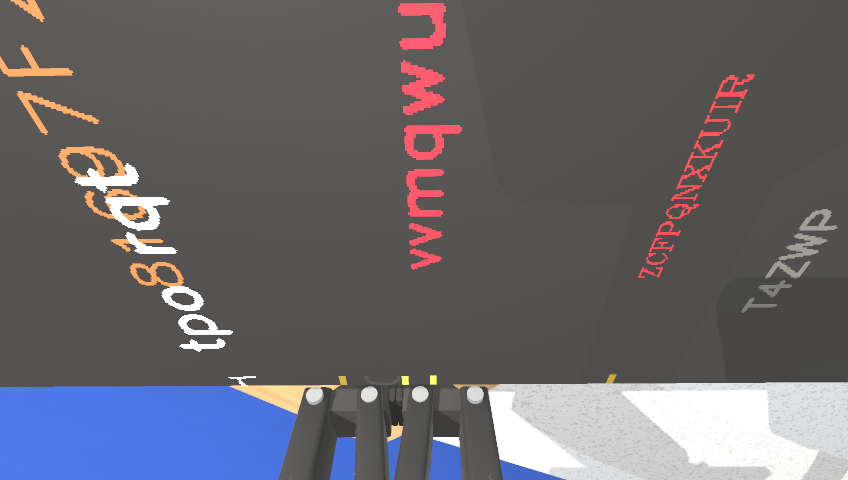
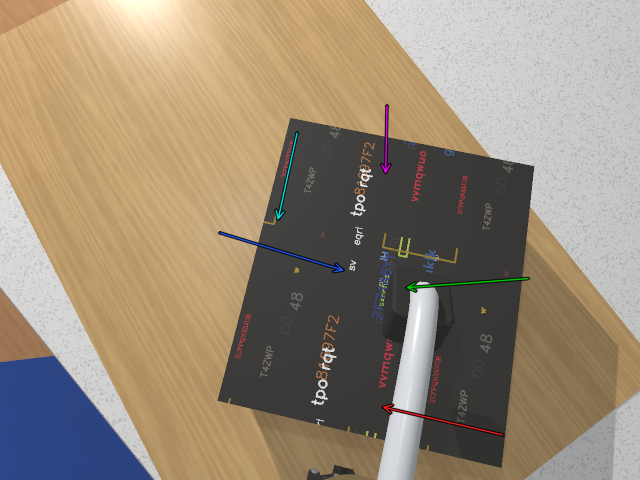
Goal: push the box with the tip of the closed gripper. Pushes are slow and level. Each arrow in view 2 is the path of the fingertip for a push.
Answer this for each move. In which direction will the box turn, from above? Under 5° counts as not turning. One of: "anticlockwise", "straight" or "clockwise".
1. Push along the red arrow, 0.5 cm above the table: clockwise
